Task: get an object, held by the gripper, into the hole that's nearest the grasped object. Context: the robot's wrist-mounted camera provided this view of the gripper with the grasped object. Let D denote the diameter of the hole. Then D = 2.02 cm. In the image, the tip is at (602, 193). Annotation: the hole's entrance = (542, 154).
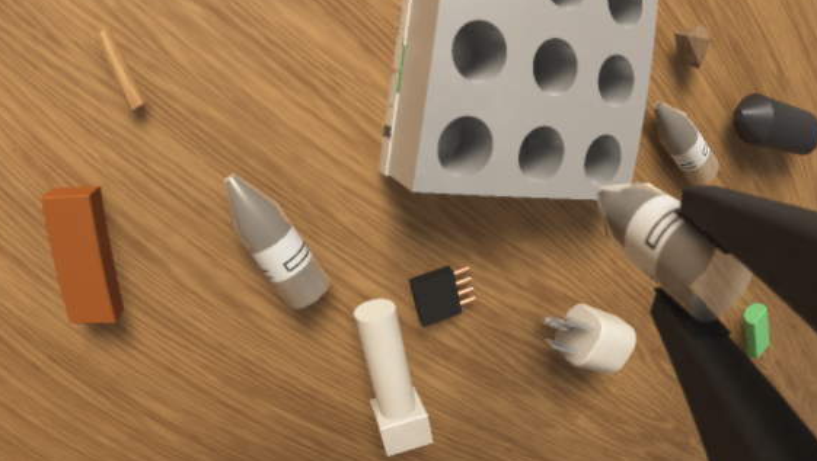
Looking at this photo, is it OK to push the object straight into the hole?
Not yet. Tilt the object's tail end 8° up in the image and 9° away from the camera, pivoting on its tip. Shift the object 5.1 mm up in the image and 2.8 mm away from the camera. Then push it straight in.
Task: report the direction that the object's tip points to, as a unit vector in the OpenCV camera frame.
[-0.09, -0.26, 0.96]
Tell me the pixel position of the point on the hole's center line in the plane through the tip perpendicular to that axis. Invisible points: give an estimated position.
(614, 179)
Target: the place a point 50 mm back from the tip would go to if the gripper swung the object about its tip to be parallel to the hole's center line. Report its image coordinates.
(746, 252)
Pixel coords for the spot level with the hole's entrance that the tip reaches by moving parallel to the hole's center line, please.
(531, 165)
